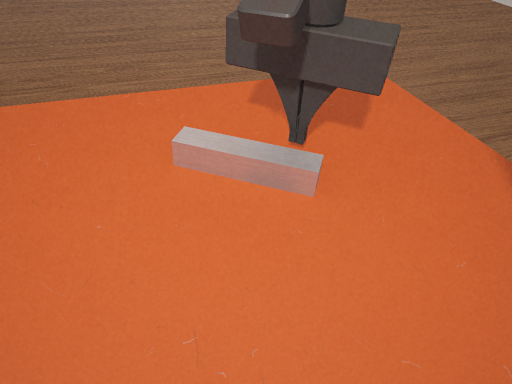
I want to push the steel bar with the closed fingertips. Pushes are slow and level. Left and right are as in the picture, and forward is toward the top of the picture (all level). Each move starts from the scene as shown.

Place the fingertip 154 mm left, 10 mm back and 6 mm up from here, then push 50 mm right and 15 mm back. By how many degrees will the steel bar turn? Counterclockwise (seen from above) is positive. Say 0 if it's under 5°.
0

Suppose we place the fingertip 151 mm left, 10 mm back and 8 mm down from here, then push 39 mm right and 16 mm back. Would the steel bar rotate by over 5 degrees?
No

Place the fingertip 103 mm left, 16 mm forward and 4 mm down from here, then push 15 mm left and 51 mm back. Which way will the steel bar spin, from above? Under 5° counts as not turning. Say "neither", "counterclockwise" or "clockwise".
counterclockwise

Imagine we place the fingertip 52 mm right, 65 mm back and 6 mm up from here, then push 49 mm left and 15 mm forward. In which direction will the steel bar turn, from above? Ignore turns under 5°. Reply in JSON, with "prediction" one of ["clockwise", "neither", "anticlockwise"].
{"prediction": "neither"}

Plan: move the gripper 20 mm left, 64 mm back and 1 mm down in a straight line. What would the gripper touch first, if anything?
The steel bar

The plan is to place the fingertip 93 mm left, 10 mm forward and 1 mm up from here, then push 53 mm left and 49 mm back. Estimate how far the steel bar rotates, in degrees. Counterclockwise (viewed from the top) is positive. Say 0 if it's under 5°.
17

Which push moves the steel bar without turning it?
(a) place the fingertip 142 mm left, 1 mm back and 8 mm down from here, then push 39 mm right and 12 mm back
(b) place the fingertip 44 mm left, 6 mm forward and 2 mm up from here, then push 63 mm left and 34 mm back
(a)

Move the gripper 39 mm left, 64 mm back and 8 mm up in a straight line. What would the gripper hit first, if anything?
The steel bar
